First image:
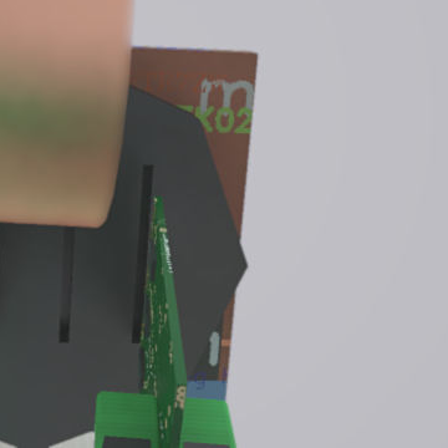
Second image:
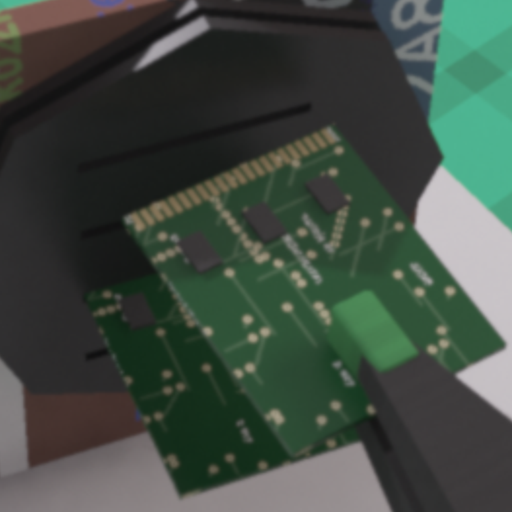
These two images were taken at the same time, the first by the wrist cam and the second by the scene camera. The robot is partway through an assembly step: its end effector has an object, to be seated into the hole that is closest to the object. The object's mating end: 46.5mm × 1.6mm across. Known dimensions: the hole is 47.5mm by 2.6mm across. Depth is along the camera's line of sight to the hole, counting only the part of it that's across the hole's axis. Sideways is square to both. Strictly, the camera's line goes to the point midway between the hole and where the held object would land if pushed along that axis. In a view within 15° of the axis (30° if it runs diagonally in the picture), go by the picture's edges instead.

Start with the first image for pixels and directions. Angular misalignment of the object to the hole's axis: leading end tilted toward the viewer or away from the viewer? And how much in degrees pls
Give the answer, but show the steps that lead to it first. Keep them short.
Leading end at [149, 283]
30 mm back along its center line: [156, 374]
If it were straight, that would be at [175, 351]
The difference has a component of 17.0 px away from the viewer
At about 4.7 px/mm, that's 17.0 / 4.7 = 3.6 mm
Its back end leans asin(3.6 / 30) = 7° that way, so its leading end points toward the viewer
So: toward, 7°

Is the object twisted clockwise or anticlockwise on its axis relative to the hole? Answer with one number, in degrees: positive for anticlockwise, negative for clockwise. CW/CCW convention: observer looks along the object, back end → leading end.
0

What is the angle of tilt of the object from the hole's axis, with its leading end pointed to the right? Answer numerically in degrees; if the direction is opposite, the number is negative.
10

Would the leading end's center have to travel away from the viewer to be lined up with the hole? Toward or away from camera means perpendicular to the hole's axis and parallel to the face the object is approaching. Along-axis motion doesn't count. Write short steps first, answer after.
The first image: leading end at [149, 283], hole at [142, 256]
The second image: leading end at [229, 172], hole at [196, 137]
Let g be the gap along the axis, d the offset away from the first image's camera, and s the offset to the right in the first image
s ≈ -0.8 mm
In the first image it looks 6.5 mm out along the axis: 0.41 g + 0.91 d + 0.01 s = 6.5
In the second image it looks 8.6 mm out along the axis: 0.76 g - 0.04 d - 0.65 s = 8.6
Solving: g = 10.8 mm, d = 2.3 mm
So: no
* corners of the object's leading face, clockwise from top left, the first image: [154, 197], [161, 197], [144, 362], [138, 361]
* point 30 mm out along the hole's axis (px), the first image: [164, 312]
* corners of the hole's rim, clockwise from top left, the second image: [77, 164], [311, 102], [310, 111], [78, 173]
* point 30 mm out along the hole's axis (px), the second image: [256, 248]
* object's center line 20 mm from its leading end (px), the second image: [287, 247]
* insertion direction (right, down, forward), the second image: [-0.42, -0.71, 0.56]
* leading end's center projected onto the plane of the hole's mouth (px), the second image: [208, 133]
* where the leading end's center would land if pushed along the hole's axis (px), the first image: [142, 265]
